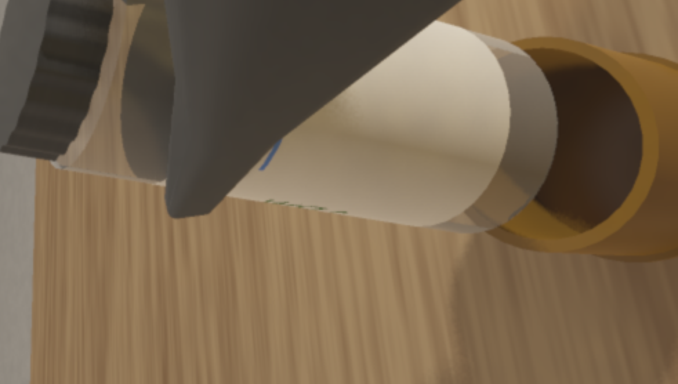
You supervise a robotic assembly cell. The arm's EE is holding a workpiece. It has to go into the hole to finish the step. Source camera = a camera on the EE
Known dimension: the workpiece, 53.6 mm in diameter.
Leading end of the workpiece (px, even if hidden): (467, 133)
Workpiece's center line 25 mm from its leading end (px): (394, 117)
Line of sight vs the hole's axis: 31.4°
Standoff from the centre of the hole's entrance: 34.0 mm
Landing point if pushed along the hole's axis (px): (542, 145)
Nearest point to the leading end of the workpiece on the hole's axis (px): (457, 129)

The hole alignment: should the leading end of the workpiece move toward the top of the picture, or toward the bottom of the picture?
Up

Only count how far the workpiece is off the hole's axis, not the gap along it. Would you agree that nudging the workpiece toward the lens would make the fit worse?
Yes

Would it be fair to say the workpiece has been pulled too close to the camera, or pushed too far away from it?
pulled

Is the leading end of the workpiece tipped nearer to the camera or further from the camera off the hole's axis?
Nearer

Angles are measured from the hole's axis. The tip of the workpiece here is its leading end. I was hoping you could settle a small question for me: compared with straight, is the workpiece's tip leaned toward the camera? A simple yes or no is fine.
Yes
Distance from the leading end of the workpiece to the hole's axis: 3.2 mm
